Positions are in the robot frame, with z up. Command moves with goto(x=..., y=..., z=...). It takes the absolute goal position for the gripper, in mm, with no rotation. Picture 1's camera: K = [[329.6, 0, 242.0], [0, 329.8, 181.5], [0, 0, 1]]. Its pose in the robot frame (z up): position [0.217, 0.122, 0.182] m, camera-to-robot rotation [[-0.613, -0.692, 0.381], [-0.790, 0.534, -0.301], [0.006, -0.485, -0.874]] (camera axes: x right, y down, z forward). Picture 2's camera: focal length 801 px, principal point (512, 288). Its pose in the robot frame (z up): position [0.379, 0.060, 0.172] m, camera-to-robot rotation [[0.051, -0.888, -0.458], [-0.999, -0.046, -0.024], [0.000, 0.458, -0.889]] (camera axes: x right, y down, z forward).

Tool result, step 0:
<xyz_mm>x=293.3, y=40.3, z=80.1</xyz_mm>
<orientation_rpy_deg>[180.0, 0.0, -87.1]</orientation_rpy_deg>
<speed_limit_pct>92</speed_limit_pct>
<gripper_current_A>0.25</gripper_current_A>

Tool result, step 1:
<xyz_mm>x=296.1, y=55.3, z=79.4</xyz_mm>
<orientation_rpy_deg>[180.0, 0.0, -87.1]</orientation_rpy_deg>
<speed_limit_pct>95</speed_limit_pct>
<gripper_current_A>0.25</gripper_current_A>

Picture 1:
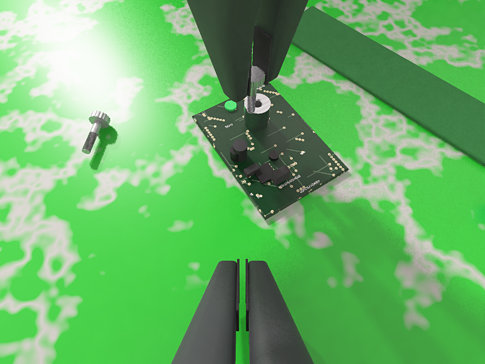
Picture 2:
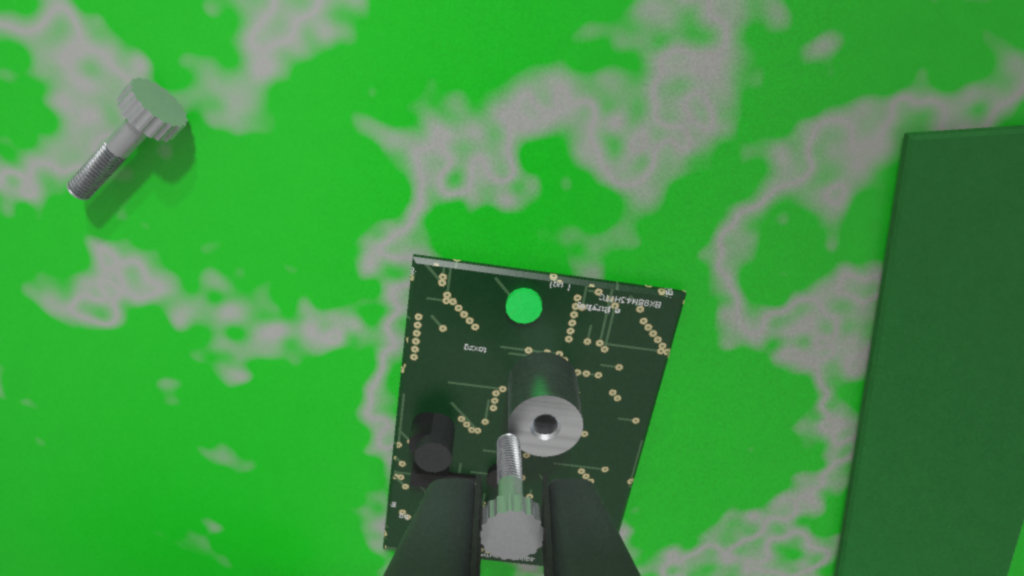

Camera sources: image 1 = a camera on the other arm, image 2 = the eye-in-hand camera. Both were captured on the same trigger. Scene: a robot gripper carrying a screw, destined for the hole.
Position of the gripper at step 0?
x=293.3, y=40.3, z=80.1

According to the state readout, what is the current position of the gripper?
x=296.1, y=55.3, z=79.4
